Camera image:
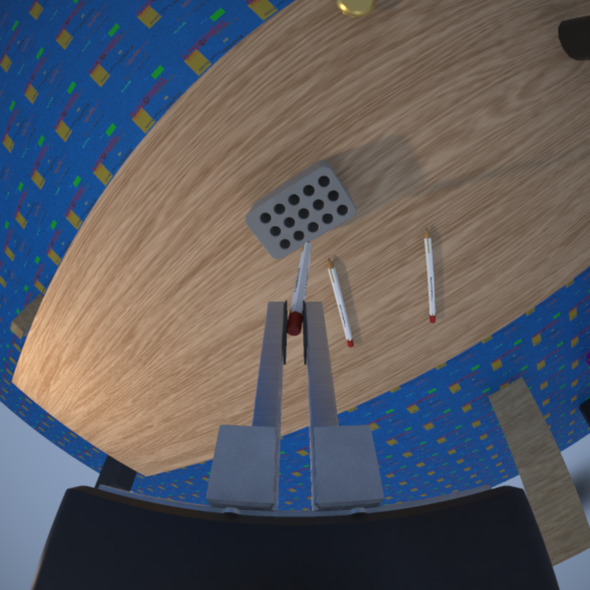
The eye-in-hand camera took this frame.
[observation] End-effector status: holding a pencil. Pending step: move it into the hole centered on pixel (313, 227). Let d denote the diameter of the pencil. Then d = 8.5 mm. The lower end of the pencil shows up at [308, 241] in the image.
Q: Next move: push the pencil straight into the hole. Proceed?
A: Not yet. Swing the pencil's tail end 3.0 deg right and 3.2 deg to the far side, pivoting on its leading end. Shift the pencil 5 mm right and 10 mm to the near side. Then guide it straight in.

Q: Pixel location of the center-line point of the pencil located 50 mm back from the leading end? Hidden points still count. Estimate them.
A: [304, 263]

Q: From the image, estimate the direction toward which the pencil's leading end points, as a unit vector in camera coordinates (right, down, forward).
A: [0.10, -0.50, 0.86]

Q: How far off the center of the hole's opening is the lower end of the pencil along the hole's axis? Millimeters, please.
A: Unclear at this size: probably 0 to 25 mm. A closer look would settle it.

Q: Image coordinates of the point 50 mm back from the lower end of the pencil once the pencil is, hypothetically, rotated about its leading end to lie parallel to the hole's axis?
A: [307, 266]

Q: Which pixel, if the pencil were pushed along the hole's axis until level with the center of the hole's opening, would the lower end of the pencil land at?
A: [308, 237]

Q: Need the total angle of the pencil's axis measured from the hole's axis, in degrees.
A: 4.4 deg
